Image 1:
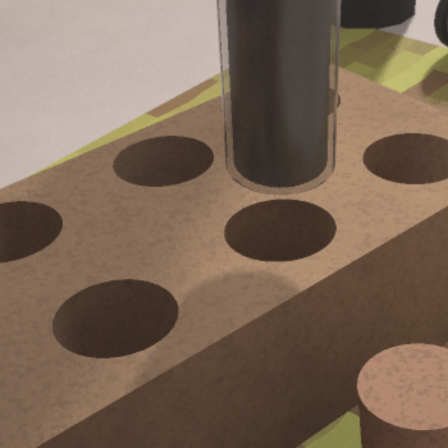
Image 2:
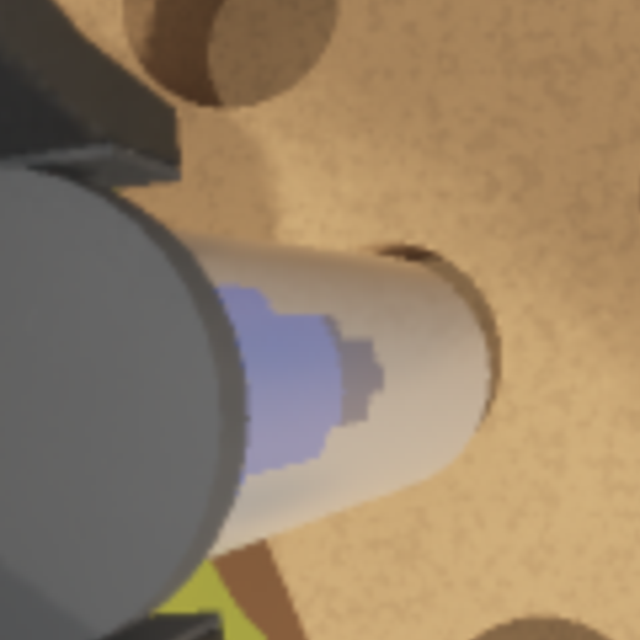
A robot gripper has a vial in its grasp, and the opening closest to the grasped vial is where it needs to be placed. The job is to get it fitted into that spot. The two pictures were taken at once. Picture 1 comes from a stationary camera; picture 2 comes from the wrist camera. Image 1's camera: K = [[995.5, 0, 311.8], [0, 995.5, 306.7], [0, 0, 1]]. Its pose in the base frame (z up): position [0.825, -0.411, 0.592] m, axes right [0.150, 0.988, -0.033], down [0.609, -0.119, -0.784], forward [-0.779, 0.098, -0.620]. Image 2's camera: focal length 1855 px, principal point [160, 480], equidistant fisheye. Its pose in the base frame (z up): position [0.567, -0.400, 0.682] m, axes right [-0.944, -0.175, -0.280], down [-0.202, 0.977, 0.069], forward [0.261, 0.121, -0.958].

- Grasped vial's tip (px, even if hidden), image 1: [280, 165]
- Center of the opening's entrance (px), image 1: [280, 229]
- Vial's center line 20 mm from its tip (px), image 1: [279, 97]
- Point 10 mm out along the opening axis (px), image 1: [278, 197]
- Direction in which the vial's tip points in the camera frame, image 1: [-0.01, 0.73, 0.68]
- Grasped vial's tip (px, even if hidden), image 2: [376, 372]
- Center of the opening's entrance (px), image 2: [387, 358]
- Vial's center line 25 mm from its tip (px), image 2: [316, 379]
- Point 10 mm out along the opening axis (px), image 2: [374, 358]
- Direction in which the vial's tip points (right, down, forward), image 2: [0.36, -0.08, 0.93]
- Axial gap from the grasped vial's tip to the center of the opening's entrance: 18.1 mm
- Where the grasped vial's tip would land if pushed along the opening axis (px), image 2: [399, 371]
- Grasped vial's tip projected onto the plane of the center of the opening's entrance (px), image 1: [284, 224]

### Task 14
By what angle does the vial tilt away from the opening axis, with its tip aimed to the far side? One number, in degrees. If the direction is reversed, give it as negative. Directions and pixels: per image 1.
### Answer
5

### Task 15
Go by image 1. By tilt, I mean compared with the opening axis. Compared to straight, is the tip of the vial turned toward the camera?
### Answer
No

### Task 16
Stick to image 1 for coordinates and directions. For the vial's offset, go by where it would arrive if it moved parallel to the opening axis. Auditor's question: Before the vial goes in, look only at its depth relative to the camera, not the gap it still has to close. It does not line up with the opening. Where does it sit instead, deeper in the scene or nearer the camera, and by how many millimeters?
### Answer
Deeper in the scene, 2.0 mm

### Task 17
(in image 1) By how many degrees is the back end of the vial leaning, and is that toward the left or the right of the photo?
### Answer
2°, toward the right.

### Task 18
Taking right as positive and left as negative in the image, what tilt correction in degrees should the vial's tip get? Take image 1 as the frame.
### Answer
2°

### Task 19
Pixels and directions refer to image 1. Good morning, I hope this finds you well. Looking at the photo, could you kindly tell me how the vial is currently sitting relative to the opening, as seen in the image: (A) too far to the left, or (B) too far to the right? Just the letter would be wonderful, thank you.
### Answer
B
